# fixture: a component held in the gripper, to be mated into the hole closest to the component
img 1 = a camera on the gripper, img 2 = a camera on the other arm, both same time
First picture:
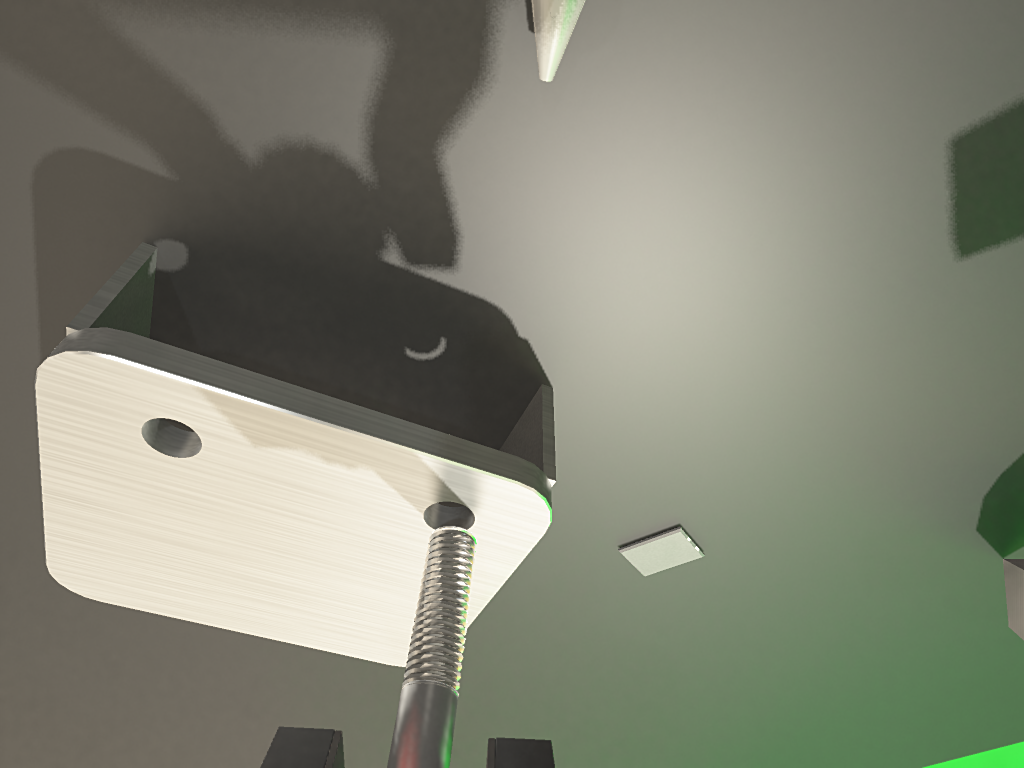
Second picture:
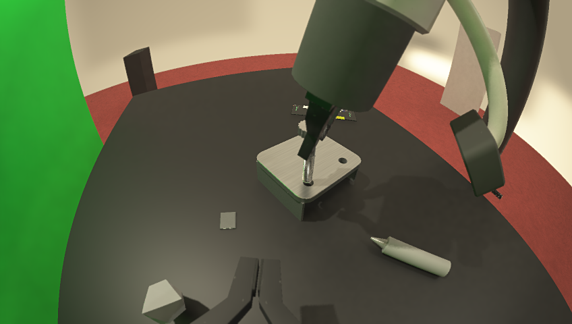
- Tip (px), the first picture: x=453, y=539
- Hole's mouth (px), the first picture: x=449, y=517
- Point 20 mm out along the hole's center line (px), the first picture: x=438, y=606
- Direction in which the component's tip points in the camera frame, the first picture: [0.07, -0.68, 0.73]
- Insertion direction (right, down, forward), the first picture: [0.02, -0.66, 0.75]
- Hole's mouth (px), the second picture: x=308, y=182
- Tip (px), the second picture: x=307, y=179
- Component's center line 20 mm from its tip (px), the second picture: x=308, y=163
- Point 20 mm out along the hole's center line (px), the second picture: x=310, y=167
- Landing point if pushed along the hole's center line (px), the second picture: x=306, y=182
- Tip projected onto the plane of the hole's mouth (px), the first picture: x=455, y=521

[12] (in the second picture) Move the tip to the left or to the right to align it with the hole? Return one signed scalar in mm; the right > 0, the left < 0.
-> 1.6

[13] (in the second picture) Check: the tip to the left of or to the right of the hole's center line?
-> Left

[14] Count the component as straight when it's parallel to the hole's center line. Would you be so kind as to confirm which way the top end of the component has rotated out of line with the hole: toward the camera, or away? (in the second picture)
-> Away

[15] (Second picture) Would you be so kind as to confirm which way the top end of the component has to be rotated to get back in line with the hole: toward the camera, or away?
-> Toward

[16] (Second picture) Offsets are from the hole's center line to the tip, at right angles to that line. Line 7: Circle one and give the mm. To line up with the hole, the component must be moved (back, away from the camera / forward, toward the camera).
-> Back, away from the camera, 0.8 mm
